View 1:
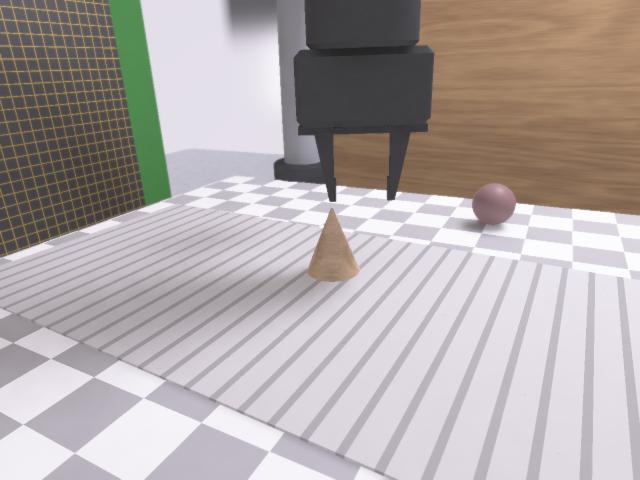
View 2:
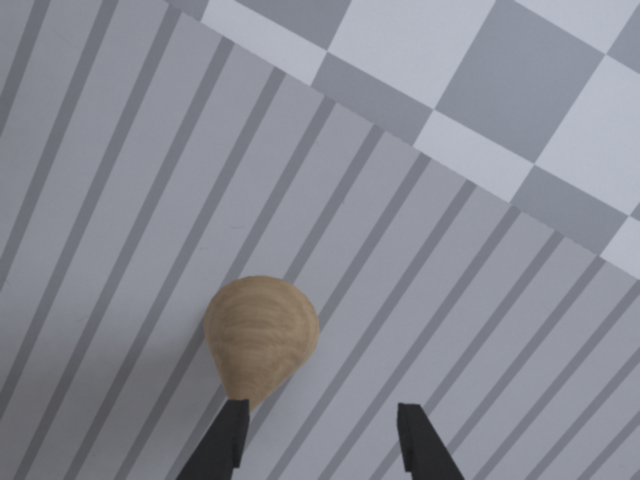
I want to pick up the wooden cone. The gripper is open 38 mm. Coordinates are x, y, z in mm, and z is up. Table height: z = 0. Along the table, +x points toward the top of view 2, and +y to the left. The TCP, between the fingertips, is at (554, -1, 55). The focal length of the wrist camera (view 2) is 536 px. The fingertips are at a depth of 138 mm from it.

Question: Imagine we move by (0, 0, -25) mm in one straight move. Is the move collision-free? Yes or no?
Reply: No

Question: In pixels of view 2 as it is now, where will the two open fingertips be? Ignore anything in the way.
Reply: (261, 357) and (386, 360)

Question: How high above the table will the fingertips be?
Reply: 29 mm

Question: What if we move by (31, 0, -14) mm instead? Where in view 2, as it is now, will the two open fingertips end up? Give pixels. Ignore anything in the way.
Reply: (252, 277) and (395, 280)

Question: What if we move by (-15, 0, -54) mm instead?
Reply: (272, 351) and (377, 353)
